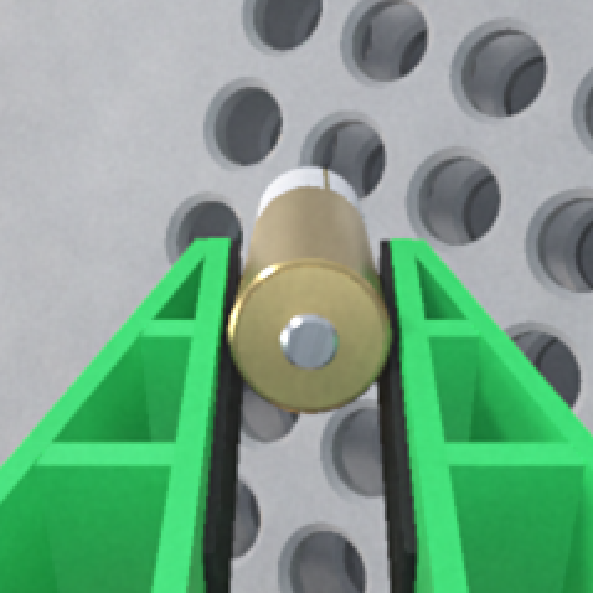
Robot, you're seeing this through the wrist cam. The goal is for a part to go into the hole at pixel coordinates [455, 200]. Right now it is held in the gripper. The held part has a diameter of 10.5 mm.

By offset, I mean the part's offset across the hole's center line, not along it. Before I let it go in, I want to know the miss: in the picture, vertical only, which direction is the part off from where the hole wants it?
Down

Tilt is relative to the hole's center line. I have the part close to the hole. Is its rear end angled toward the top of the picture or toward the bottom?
Bottom

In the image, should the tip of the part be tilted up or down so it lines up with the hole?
down

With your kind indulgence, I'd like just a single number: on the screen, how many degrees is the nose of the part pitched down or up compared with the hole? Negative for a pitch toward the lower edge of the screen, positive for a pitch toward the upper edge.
+8°

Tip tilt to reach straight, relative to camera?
33° toward the camera.

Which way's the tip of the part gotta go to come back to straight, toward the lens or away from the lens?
Toward

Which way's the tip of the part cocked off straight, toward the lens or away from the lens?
Away
